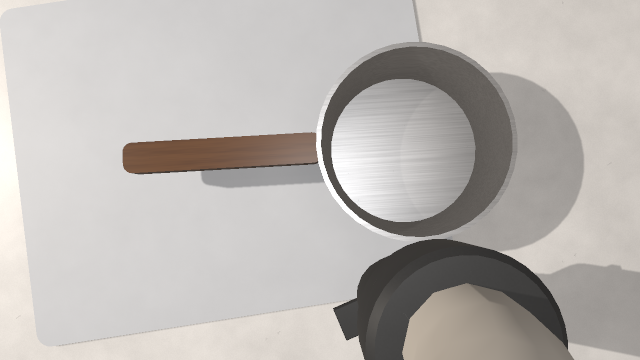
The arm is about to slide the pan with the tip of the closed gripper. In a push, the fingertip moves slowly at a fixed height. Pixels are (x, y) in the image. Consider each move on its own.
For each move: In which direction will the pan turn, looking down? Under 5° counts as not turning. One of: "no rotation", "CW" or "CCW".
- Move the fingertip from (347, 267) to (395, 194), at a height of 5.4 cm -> CCW
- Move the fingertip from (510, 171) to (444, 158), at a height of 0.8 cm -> no rotation
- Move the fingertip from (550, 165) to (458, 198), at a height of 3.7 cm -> CW
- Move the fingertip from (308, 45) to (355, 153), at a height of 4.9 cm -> CCW
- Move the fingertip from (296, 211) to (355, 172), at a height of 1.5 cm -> no rotation
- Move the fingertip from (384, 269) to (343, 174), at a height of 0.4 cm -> CW
